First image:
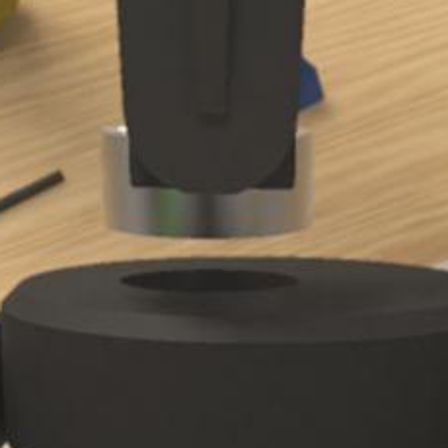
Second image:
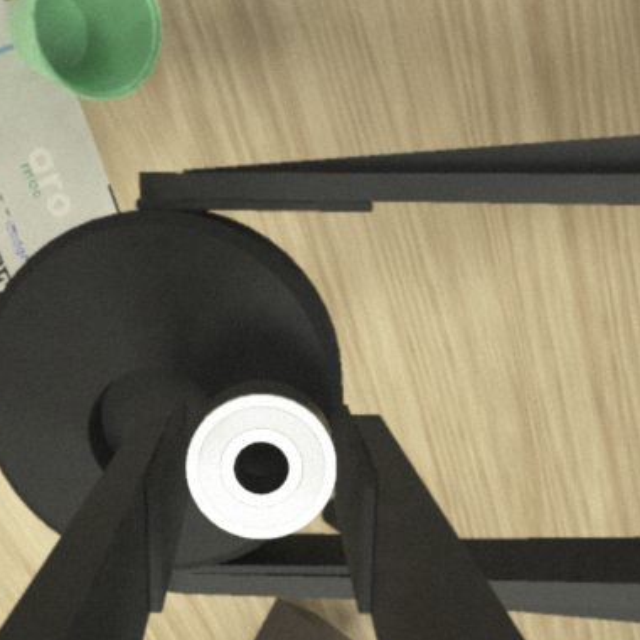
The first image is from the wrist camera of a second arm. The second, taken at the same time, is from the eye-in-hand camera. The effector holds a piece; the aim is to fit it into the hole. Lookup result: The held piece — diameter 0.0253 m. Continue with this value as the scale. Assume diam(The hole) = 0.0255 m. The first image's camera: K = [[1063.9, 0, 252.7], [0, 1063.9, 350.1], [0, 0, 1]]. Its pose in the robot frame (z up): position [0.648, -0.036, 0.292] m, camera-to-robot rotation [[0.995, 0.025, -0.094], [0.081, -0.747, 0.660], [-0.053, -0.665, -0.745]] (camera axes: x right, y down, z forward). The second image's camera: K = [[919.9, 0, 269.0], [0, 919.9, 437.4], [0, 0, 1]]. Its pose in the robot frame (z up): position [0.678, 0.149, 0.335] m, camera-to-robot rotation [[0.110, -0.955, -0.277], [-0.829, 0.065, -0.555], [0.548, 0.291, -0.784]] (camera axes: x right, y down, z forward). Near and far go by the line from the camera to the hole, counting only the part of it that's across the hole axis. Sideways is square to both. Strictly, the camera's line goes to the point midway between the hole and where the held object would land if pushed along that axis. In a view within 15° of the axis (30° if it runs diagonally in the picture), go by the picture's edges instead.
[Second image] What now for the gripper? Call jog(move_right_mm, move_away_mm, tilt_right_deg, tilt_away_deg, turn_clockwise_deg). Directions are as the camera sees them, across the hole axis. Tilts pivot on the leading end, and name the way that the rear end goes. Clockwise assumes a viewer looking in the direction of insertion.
jog(-18.9, 9.3, -4, 2, 0)
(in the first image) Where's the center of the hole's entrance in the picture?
[209, 279]
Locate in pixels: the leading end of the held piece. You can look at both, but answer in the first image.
[207, 222]
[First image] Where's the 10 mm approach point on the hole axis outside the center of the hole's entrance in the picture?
[209, 208]
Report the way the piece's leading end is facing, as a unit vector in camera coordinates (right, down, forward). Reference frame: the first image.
[-0.01, 0.96, 0.26]
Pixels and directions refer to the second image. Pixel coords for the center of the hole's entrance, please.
[154, 434]
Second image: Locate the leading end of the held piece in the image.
[261, 449]
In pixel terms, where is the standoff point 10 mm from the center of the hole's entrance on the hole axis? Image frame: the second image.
[144, 449]
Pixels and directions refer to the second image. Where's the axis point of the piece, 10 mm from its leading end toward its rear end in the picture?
[261, 466]
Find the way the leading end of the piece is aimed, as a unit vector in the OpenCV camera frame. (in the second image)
[-0.01, -0.27, 0.96]
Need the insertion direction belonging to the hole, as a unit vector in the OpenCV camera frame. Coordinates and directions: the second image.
[0.07, -0.27, 0.96]
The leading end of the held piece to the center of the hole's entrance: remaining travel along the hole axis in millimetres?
9.7 mm
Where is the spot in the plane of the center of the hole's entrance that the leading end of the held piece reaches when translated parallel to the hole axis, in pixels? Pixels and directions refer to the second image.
[265, 434]
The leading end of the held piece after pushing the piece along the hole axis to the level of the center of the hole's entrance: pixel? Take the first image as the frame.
[208, 301]
